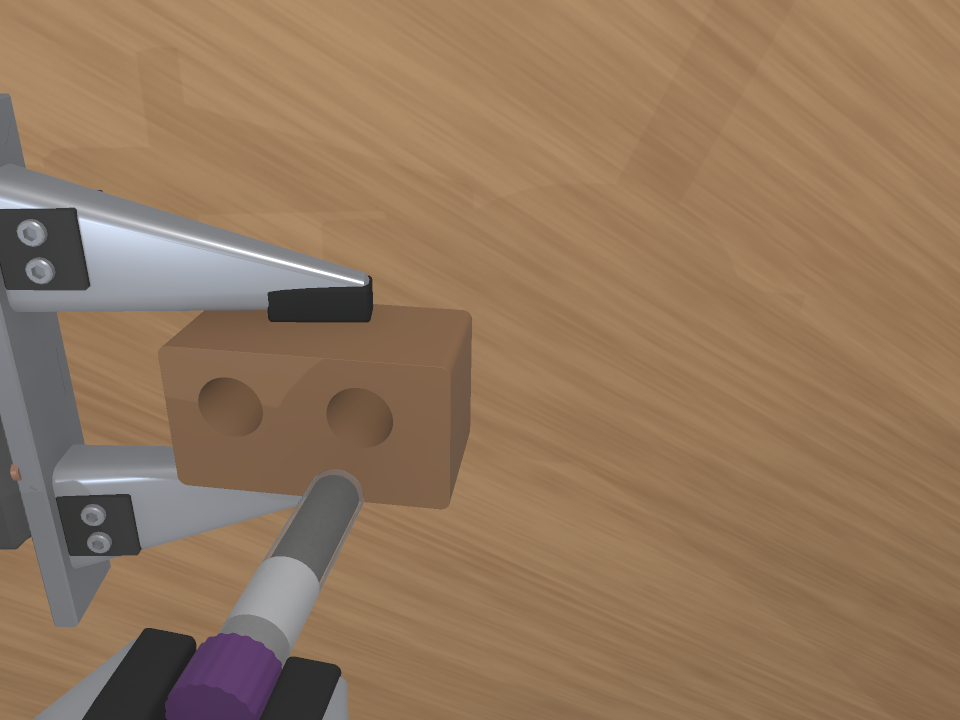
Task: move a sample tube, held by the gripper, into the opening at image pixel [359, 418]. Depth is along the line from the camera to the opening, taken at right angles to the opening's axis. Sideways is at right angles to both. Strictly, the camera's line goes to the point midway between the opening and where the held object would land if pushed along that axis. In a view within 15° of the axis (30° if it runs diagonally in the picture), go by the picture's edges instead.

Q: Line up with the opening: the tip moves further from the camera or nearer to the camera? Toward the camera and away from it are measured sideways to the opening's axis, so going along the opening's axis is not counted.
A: nearer
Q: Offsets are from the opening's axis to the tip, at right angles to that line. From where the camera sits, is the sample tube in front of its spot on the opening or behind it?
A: behind
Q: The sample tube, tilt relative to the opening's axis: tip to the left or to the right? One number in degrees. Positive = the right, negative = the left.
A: 1
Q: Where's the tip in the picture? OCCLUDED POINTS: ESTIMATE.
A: (338, 490)
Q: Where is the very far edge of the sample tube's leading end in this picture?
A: (329, 508)
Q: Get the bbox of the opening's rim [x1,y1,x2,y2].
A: [326, 387, 392, 447]
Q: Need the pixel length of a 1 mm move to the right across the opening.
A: 4.9
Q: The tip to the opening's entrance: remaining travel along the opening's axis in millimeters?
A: 9.6 mm
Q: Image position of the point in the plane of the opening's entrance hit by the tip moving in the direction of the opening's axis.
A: (351, 465)
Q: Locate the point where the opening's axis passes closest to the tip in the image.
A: (346, 442)
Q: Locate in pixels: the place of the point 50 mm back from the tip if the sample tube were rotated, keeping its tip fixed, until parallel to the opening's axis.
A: (241, 682)
